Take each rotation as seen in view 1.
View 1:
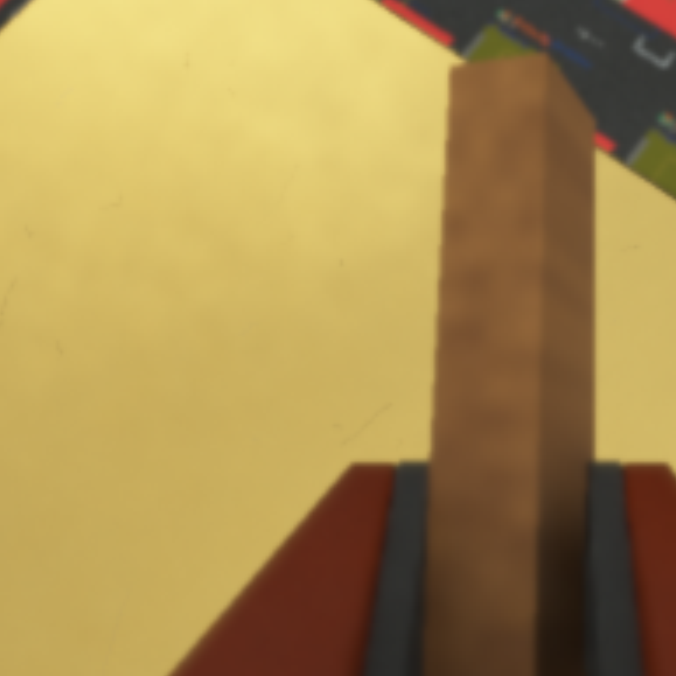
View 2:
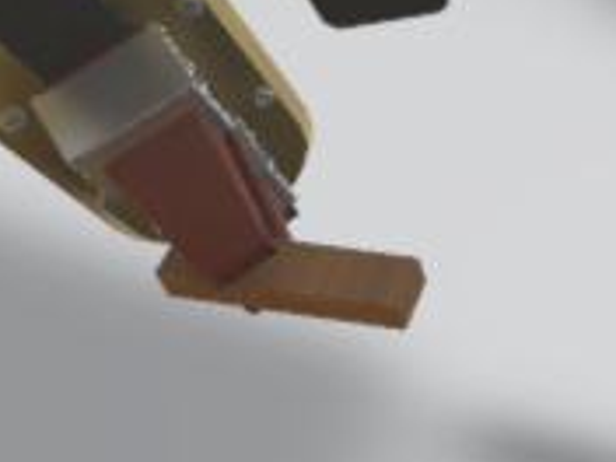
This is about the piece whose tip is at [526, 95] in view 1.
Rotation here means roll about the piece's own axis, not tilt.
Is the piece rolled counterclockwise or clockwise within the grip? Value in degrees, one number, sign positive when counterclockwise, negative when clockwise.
19
